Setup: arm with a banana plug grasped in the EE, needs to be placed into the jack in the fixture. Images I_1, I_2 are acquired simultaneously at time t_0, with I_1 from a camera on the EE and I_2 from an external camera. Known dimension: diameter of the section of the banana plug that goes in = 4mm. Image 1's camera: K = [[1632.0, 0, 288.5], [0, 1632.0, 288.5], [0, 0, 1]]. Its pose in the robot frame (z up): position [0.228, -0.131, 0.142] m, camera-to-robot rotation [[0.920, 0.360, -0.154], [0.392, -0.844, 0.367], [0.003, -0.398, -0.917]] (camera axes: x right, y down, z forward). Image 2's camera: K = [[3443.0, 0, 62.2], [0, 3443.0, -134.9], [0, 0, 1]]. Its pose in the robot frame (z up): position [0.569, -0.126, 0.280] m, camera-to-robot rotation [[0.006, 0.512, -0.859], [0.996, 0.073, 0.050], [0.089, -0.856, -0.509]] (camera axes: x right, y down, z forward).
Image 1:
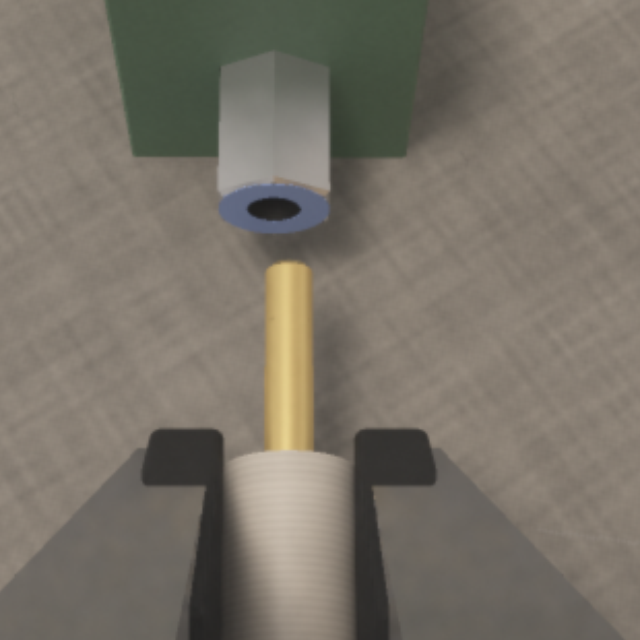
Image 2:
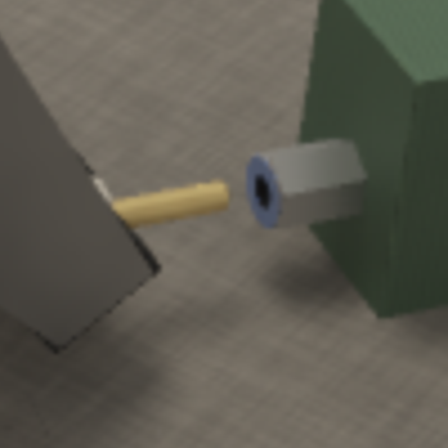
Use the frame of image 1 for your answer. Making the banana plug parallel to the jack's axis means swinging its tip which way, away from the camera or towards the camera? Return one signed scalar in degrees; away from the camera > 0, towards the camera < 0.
0.0
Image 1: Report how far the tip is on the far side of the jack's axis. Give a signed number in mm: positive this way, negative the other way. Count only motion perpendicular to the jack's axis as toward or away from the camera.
-1.7
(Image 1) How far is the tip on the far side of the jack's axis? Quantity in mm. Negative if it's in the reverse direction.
-1.7
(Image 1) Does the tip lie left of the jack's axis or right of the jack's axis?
Right
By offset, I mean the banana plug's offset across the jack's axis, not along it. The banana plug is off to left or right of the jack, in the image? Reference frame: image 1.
Right
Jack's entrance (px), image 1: (273, 209)
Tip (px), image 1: (289, 266)
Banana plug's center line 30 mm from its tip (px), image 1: (289, 620)
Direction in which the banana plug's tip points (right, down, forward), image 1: [0.00, -0.92, 0.40]
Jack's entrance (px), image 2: (262, 191)
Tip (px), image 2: (226, 195)
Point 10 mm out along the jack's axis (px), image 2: (194, 204)
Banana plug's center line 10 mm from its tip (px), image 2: (156, 208)
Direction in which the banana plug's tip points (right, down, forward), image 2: [0.91, -0.13, 0.38]
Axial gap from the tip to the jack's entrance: 6.2 mm
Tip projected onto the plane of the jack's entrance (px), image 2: (268, 187)
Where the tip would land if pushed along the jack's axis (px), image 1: (289, 200)
